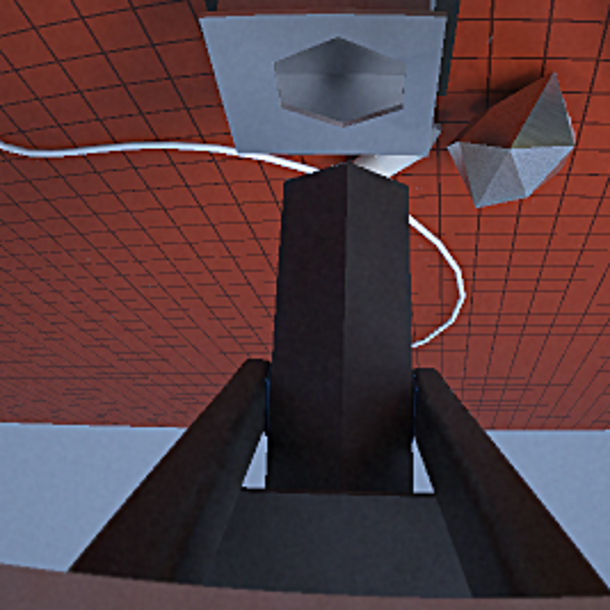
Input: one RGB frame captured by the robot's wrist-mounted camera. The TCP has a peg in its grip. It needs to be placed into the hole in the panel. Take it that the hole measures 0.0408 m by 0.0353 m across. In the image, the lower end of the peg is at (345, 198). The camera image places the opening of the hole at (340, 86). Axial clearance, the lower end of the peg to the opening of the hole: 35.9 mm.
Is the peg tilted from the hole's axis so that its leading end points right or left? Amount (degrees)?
0.8° left

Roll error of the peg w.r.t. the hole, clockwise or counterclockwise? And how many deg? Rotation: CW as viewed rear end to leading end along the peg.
3.6° clockwise

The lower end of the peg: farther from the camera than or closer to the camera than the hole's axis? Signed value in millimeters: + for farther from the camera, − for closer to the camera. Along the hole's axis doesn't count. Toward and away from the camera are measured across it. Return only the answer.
2

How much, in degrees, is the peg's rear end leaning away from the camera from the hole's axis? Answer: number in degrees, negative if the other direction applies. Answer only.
-3.3

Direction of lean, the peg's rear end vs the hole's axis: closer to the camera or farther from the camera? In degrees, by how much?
3.3° closer

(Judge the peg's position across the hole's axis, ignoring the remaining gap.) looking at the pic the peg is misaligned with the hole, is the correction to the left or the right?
to the left

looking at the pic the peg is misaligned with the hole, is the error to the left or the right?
to the right

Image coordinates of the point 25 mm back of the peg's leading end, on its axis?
(342, 285)

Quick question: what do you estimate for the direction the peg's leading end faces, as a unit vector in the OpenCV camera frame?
[0.02, -0.94, 0.34]

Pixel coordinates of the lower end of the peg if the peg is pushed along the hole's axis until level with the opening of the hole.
(349, 90)
